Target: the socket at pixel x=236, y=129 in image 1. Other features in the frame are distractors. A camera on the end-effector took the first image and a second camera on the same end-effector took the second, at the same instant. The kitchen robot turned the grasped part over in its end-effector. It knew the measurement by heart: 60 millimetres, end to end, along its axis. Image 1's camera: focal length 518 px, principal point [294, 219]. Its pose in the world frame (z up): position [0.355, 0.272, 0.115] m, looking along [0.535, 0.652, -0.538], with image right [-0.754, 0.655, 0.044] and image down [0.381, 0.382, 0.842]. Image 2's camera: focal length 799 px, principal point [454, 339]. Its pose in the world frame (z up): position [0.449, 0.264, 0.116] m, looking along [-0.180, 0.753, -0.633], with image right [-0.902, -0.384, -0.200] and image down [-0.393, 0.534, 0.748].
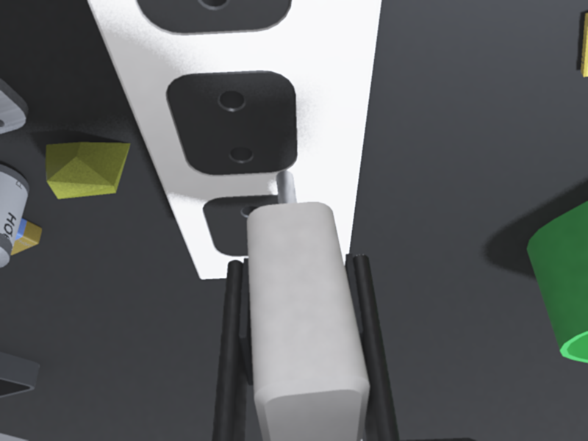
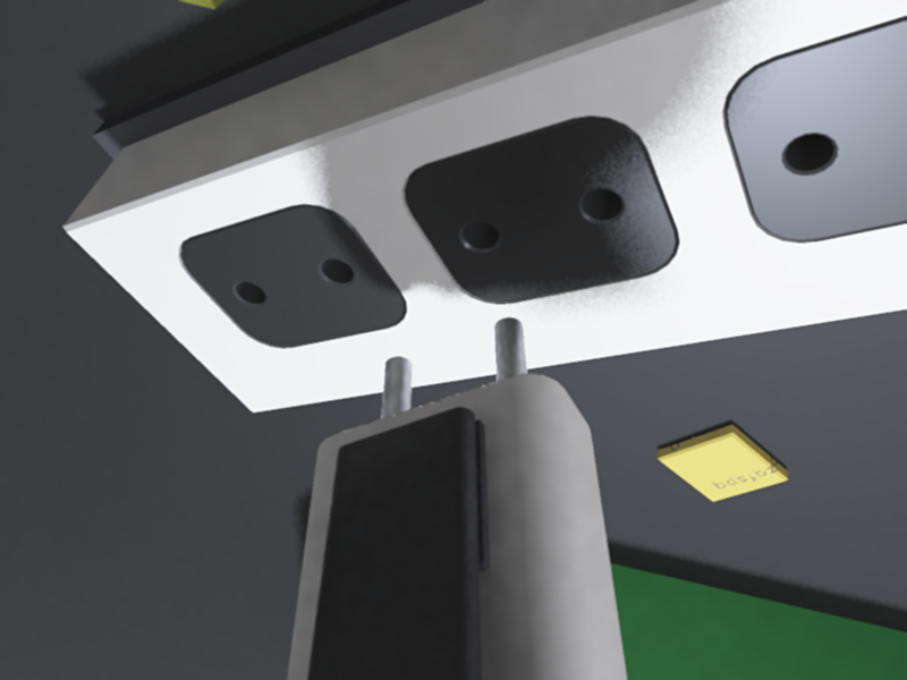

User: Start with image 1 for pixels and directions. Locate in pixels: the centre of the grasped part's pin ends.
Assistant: [286, 203]
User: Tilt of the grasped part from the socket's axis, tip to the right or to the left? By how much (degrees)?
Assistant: Left, 2°
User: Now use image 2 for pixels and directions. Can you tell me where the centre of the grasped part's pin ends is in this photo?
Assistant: [452, 344]
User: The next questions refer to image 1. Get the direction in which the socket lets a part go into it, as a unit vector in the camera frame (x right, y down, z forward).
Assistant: [-0.04, -0.84, 0.54]
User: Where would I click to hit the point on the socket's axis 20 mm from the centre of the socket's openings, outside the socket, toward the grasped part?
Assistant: [235, 197]
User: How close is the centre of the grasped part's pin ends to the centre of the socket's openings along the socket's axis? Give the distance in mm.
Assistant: 10 mm
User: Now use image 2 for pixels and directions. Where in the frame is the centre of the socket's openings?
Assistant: [538, 222]
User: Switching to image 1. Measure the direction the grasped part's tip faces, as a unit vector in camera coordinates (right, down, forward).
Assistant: [-0.09, -0.71, 0.70]
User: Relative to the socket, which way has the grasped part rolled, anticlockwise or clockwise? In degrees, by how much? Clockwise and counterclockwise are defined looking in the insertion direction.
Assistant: 0°
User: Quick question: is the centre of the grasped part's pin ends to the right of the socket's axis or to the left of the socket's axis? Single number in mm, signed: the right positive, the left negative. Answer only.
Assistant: 12
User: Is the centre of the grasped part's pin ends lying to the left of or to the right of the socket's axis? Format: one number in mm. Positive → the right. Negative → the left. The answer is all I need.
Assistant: 12
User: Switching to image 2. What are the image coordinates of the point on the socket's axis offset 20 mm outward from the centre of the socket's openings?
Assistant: [517, 325]
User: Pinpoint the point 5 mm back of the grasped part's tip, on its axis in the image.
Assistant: [452, 368]
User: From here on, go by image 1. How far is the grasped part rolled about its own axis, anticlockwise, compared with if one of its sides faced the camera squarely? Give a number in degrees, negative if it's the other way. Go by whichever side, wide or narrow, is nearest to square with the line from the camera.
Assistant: -2
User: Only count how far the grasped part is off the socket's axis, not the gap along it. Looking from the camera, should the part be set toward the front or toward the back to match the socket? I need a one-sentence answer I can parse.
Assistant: It should be set toward the front.
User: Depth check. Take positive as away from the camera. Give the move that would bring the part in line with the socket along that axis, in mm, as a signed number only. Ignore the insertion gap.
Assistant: -17
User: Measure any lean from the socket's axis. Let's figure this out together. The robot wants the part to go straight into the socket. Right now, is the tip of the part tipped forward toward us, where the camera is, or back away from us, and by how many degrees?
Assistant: Back away from us, 12 degrees.
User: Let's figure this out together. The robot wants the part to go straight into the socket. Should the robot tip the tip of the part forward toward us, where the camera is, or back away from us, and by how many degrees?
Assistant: Forward toward us, 12 degrees.
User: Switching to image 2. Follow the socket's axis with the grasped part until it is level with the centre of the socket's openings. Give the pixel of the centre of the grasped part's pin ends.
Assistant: [464, 296]
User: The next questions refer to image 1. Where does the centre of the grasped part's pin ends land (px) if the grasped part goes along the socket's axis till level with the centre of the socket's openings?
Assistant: [285, 172]
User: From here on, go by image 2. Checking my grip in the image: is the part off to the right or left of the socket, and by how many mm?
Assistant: Left, 8 mm
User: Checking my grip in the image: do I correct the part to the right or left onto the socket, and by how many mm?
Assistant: Right, 8 mm
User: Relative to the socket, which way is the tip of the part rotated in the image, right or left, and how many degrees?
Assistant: Left, 11 degrees
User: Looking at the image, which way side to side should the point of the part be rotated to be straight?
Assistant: Right
